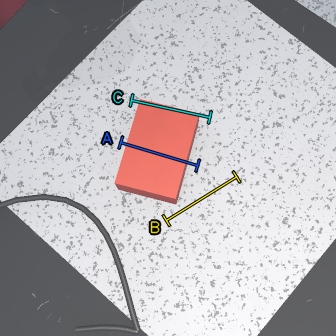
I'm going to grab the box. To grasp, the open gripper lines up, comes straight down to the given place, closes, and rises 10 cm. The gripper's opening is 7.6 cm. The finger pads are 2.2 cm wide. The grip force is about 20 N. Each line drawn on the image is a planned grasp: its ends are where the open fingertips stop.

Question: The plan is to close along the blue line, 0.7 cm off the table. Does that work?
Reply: Yes
